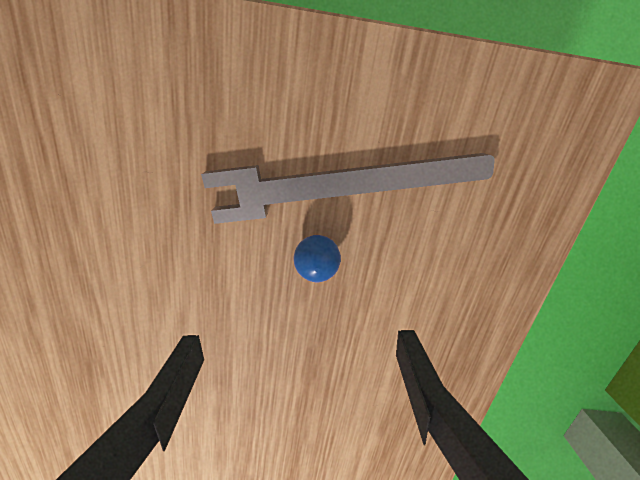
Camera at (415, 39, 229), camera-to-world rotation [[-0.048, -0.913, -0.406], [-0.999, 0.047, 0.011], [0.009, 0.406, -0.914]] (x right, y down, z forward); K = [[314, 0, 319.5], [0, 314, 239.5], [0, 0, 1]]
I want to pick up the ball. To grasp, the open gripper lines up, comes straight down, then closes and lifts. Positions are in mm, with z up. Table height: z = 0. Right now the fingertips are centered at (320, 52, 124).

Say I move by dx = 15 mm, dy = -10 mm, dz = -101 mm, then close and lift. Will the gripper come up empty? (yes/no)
yes
